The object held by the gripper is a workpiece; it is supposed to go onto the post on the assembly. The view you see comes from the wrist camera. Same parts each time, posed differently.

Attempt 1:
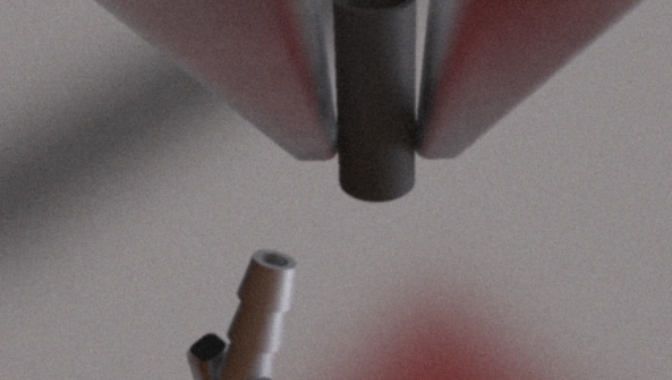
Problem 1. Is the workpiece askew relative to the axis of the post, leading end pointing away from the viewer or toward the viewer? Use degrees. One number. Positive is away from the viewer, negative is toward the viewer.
15
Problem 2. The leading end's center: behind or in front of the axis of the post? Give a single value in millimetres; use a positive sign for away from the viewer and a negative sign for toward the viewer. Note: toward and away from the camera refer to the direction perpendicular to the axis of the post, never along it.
1.8
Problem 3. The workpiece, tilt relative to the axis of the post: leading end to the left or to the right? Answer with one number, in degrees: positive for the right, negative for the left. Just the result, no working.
14
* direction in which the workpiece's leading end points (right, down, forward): [0.02, 0.86, 0.52]
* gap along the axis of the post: 15.2 mm

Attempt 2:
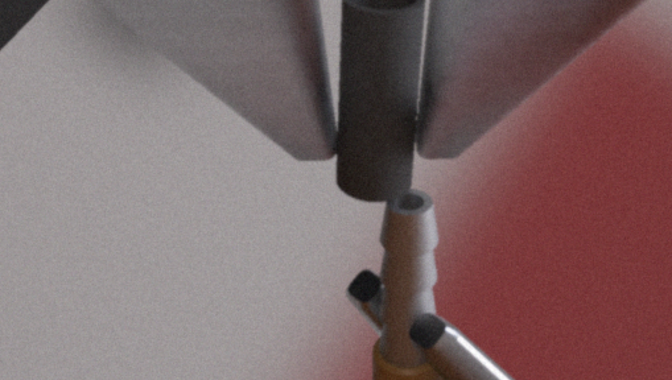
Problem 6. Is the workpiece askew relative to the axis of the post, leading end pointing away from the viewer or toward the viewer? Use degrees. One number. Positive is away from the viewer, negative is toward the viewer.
0
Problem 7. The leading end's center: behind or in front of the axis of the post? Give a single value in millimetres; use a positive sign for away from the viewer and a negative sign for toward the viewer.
4.4
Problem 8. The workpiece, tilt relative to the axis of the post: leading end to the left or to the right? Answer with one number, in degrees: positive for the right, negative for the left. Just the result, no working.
-3
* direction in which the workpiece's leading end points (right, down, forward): [-0.04, 0.85, 0.52]
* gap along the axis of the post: 0.4 mm

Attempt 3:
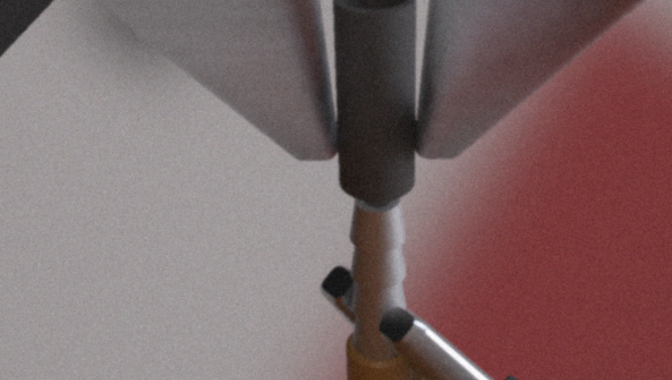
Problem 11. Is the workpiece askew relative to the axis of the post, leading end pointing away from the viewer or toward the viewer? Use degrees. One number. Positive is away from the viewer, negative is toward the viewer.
0
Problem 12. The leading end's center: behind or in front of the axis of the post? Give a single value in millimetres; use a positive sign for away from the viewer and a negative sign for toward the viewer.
0.0
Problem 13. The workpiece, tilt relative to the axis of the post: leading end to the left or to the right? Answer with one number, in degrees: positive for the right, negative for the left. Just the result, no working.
0
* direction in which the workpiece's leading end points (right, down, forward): [0.02, 0.86, 0.52]
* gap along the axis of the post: 3.0 mm

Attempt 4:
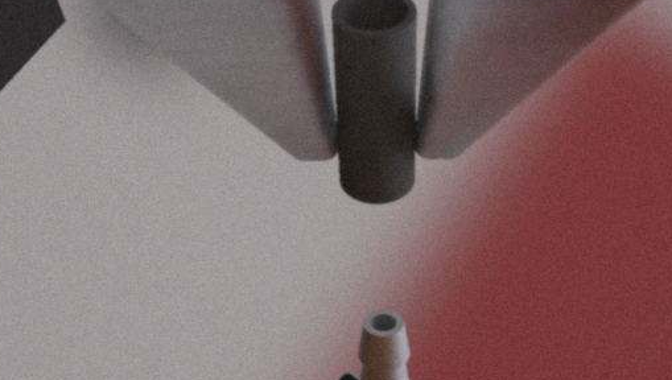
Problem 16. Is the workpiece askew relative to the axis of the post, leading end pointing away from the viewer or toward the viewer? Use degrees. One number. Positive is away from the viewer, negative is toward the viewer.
9
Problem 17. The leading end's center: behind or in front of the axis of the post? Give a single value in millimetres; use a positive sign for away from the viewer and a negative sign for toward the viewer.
-3.0
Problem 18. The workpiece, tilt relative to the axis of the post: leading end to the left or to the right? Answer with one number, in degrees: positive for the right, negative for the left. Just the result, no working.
0
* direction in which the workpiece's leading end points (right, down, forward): [0.02, 0.77, 0.64]
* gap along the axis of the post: 29.9 mm

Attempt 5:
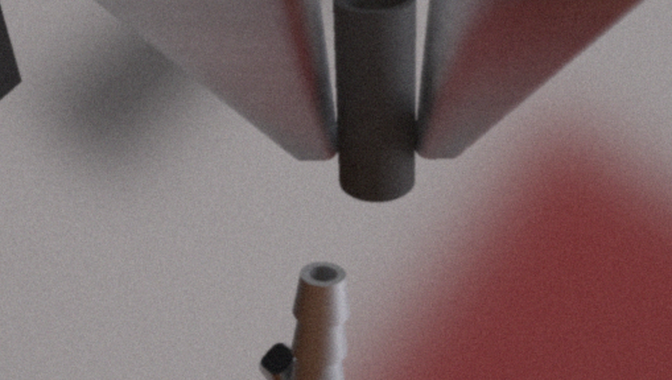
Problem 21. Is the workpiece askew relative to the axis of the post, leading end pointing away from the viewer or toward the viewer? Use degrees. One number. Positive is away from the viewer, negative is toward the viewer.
6
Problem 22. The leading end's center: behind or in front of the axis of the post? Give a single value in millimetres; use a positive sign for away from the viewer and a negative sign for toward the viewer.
5.8
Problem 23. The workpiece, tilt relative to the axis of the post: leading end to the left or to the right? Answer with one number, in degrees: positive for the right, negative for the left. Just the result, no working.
4
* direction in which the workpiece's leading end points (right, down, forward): [0.02, 0.86, 0.52]
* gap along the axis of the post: 12.7 mm

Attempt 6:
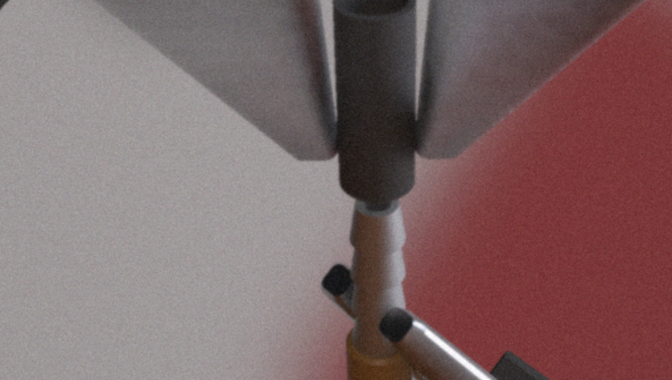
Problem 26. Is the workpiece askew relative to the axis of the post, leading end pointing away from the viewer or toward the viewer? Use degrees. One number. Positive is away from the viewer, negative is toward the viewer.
0
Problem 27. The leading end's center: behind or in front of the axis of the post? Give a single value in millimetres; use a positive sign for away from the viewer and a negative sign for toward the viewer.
0.0
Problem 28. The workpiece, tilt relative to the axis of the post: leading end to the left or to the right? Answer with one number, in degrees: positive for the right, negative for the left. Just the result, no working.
0
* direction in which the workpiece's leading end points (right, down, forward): [0.02, 0.83, 0.56]
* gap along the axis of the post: 4.0 mm

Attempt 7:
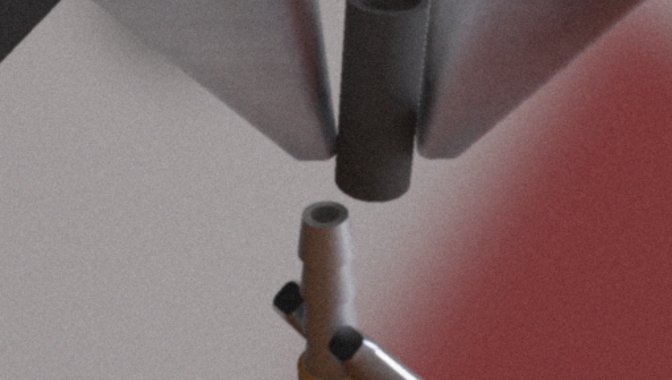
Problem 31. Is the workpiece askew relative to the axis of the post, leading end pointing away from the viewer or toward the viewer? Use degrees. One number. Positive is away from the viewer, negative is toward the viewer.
1
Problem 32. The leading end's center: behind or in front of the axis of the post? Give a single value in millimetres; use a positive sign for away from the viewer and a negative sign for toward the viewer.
5.9
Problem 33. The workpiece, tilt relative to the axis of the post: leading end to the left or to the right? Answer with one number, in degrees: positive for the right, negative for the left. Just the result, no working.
-5
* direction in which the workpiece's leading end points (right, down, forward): [-0.07, 0.85, 0.52]
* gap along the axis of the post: 1.4 mm

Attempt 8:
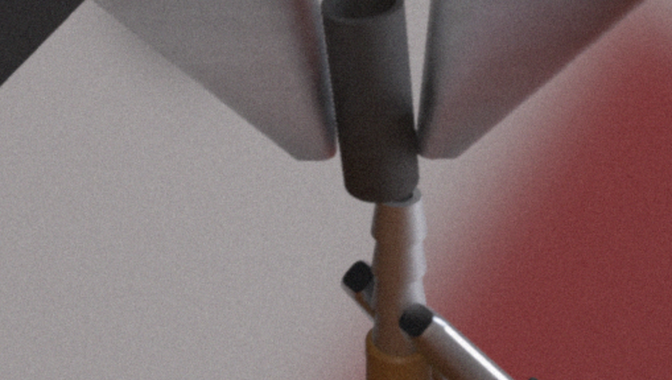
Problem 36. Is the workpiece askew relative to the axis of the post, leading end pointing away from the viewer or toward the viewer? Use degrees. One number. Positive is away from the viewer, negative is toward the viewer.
4
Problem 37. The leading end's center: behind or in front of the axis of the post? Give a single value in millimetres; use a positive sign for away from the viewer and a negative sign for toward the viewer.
0.0
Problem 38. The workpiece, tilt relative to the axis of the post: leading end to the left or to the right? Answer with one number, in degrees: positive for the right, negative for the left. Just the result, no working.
5
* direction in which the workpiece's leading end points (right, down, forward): [0.10, 0.82, 0.57]
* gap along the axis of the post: 2.4 mm
